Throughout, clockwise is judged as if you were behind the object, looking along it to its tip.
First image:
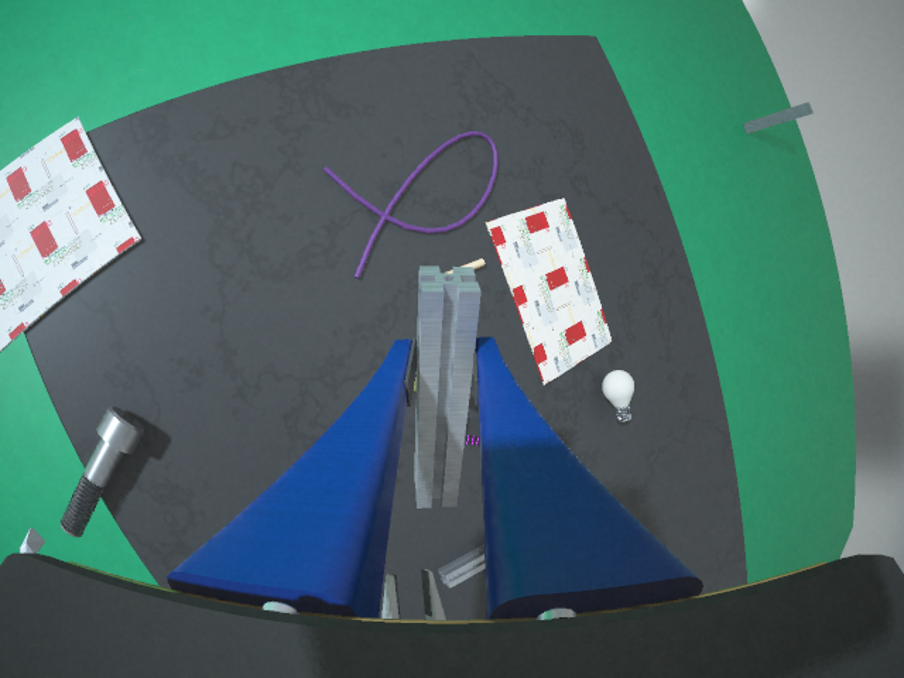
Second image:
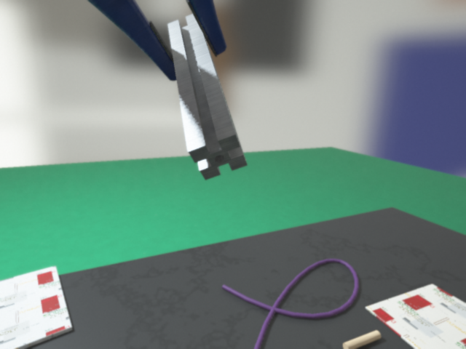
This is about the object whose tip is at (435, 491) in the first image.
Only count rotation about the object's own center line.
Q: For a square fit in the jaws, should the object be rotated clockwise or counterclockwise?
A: clockwise
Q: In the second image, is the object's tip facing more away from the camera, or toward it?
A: toward
